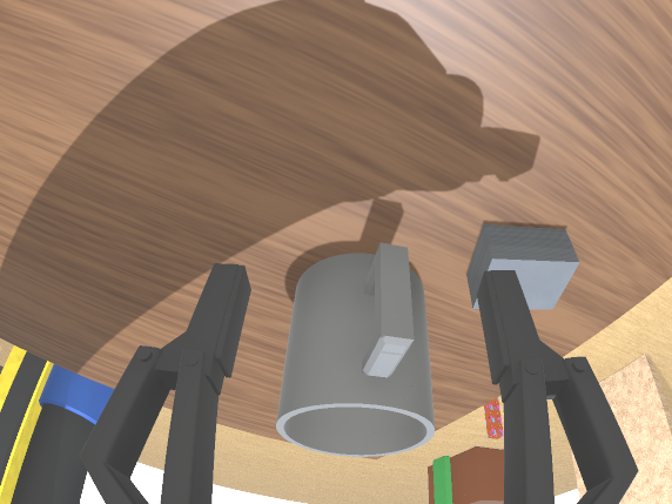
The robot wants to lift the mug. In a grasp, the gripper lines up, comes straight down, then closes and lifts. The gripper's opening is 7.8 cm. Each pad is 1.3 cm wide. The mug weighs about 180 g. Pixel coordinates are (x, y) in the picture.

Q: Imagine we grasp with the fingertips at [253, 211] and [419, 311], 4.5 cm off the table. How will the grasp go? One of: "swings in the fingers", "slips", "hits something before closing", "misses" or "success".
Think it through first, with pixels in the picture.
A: Way in: clear.
The fingers overlap it by 2.3 cm from their tips.
They meet a corner or a slope.
That's too steep for friction to hold.
Answer: slips
